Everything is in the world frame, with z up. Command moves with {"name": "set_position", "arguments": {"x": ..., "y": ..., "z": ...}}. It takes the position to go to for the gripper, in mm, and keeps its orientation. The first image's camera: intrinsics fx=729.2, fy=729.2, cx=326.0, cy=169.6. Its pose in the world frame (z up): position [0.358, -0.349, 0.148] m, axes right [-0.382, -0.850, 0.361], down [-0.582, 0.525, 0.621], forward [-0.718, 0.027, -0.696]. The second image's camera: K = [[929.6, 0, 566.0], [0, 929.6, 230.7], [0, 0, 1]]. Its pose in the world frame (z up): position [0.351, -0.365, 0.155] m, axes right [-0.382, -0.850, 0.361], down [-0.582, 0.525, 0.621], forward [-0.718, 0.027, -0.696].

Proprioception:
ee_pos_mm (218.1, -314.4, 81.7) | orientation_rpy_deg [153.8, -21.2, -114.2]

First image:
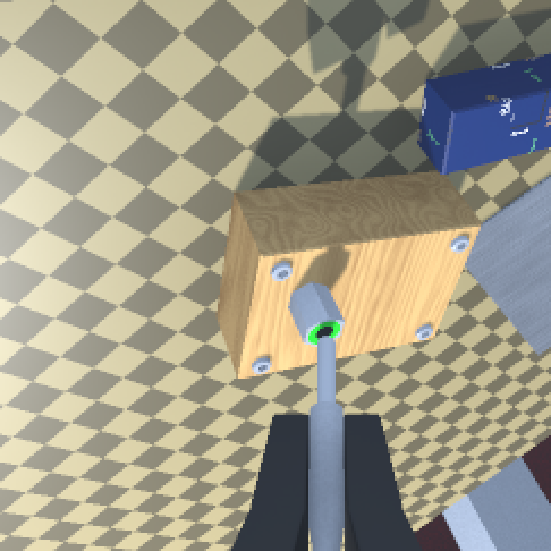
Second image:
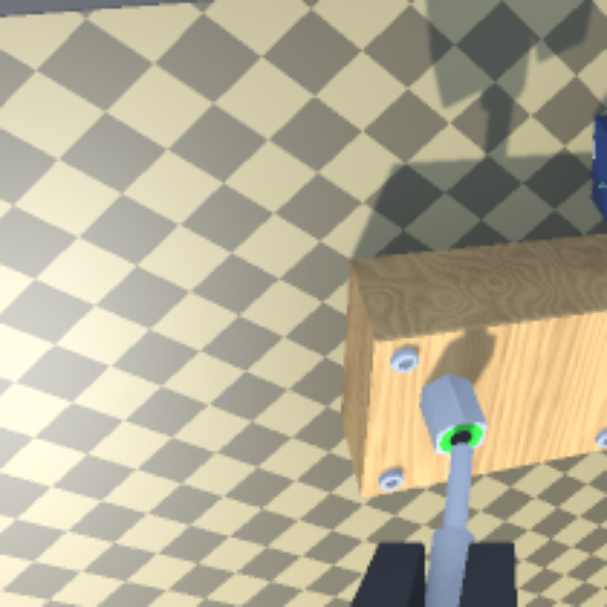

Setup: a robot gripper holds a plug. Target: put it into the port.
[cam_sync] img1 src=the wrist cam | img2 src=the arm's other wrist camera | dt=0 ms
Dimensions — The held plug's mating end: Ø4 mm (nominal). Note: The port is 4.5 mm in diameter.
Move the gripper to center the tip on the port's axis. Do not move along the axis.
{"name": "set_position", "arguments": {"x": 217.6, "y": -314.5, "z": 81.7}}
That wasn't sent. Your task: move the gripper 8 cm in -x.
{"name": "set_position", "arguments": {"x": 138.1, "y": -314.4, "z": 81.7}}
